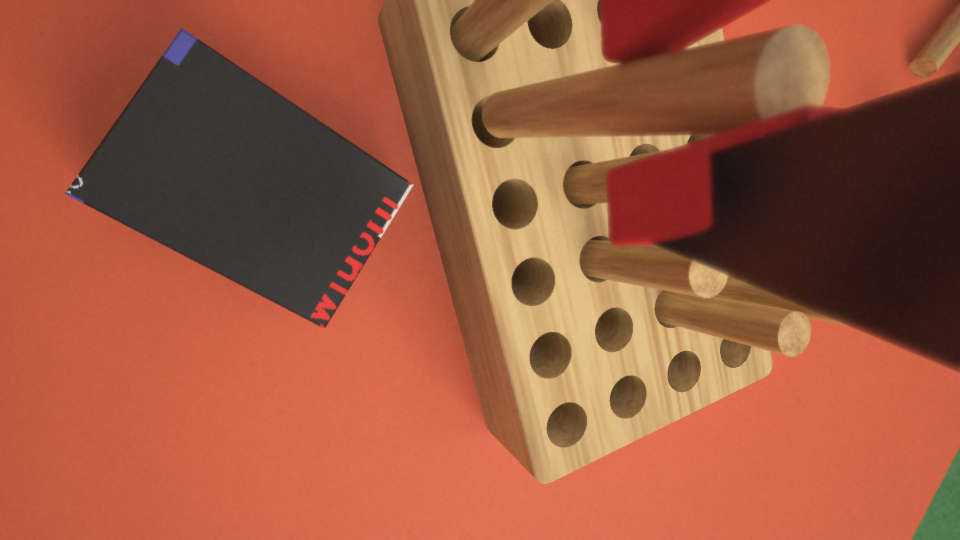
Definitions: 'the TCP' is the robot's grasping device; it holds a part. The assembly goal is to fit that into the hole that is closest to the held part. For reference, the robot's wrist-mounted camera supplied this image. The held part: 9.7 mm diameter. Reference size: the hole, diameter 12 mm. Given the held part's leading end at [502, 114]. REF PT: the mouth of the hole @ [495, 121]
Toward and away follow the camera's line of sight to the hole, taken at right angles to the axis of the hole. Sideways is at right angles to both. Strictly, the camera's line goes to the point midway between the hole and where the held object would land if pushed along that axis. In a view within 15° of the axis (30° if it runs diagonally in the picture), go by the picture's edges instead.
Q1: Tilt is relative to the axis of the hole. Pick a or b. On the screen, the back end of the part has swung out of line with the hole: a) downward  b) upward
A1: a

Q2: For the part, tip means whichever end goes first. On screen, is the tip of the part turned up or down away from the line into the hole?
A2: up

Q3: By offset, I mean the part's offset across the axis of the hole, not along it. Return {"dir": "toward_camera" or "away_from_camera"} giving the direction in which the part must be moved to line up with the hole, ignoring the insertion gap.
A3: {"dir": "away_from_camera"}

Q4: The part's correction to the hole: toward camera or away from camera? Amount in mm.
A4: Away from camera, 1.6 mm.

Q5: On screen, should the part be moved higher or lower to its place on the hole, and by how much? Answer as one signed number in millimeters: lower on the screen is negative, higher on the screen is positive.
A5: -0.7 mm

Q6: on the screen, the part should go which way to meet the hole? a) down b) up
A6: a

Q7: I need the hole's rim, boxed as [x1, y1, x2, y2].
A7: [471, 95, 519, 148]

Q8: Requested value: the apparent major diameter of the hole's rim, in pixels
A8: 53 px

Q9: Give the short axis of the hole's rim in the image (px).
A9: 47 px

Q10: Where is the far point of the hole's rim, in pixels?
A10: [517, 111]

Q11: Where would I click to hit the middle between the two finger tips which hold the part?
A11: [630, 117]

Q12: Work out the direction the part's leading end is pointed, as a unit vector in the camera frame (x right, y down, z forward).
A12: [-0.36, -0.22, 0.91]

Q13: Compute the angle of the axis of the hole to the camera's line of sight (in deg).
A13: 25°

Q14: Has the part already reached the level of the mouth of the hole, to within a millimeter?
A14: No

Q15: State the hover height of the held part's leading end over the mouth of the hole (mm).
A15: 8.1 mm

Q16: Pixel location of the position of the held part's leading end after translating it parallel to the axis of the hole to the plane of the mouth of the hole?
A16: [488, 121]

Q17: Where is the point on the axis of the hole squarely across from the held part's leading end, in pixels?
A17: [510, 115]
